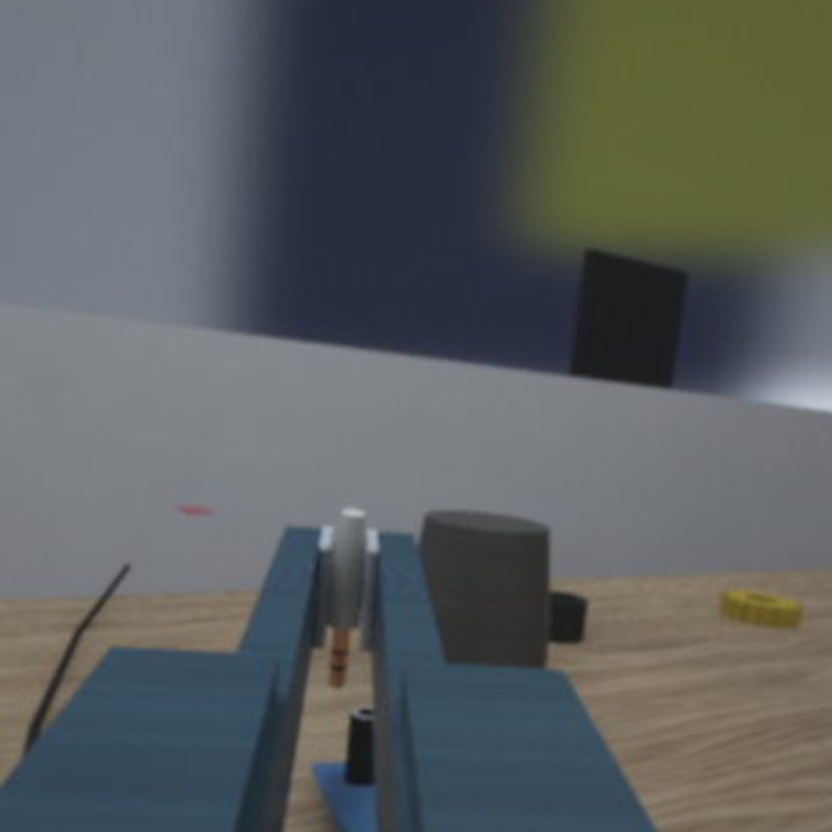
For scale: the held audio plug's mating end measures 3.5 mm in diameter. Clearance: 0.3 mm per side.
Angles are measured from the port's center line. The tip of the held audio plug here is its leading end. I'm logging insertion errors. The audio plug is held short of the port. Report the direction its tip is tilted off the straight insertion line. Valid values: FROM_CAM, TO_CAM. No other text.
FROM_CAM
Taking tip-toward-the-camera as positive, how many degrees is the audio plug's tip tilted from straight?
-9.5 degrees
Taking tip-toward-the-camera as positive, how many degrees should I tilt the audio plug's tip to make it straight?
9.5 degrees
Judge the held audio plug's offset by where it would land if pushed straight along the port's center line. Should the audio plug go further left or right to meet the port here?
right
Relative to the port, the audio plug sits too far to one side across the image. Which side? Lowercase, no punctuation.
left
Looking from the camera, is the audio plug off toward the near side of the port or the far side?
Near side
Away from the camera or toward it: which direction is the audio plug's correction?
Away from the camera.
